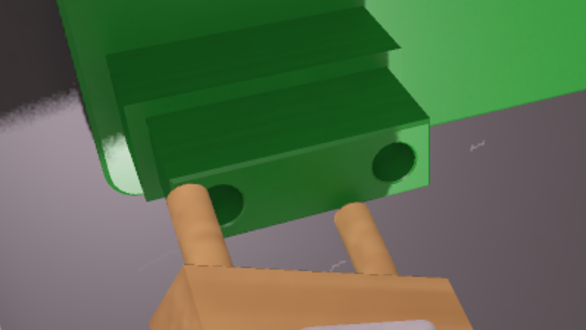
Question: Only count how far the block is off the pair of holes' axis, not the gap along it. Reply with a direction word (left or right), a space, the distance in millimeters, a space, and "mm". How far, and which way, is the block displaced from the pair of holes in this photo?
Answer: left 4.5 mm
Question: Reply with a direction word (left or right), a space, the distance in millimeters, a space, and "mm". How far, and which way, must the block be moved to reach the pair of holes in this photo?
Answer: right 4.5 mm
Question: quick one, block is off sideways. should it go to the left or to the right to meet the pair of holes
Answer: to the right
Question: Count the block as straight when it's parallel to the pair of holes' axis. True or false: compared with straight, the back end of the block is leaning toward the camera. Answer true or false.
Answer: false
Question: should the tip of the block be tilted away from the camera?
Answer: yes
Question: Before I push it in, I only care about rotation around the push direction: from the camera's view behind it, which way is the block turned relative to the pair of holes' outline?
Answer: Clockwise
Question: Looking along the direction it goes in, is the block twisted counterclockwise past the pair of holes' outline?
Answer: No.
